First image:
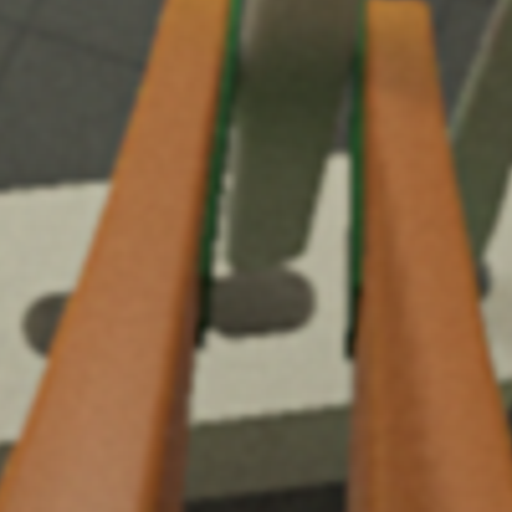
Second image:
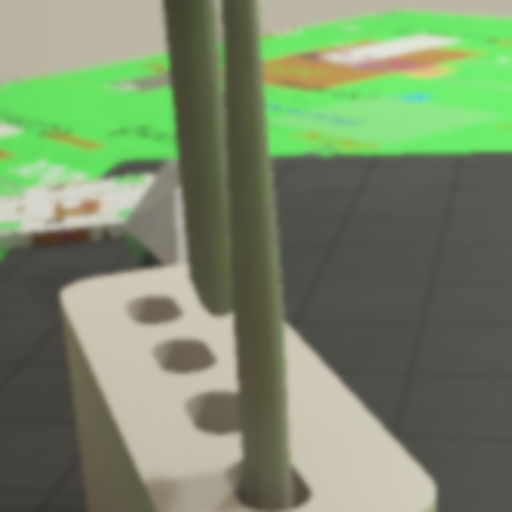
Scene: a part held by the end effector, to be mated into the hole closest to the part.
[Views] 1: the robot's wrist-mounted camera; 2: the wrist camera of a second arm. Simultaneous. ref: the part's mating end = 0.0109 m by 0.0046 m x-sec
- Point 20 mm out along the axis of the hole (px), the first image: (260, 252)

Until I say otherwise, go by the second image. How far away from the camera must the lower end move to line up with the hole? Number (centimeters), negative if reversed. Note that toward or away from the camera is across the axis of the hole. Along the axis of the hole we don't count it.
0.04

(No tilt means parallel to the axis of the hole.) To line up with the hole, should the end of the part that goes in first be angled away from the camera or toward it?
toward

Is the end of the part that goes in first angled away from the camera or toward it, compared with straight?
away
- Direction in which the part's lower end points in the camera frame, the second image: [0.10, 0.88, 0.46]
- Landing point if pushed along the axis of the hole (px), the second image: (223, 412)

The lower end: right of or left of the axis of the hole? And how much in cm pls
Right, 0.04 cm
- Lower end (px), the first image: (263, 259)
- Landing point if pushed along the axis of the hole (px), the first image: (262, 300)

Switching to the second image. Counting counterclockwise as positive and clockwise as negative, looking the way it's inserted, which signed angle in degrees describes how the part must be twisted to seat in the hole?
-7.3°

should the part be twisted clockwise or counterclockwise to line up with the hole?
clockwise
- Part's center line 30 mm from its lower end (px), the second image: (197, 99)

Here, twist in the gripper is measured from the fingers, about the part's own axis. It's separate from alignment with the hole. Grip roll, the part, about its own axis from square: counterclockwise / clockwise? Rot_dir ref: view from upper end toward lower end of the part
Counterclockwise
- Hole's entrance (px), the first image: (258, 303)
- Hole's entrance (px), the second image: (220, 411)
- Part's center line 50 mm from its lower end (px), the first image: (291, 88)

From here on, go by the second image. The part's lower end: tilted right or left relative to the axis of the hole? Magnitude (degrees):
Right, 0.7 degrees
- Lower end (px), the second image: (215, 309)
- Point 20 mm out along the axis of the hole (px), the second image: (210, 284)

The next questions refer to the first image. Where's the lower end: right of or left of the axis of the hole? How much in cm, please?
Right, 0.05 cm
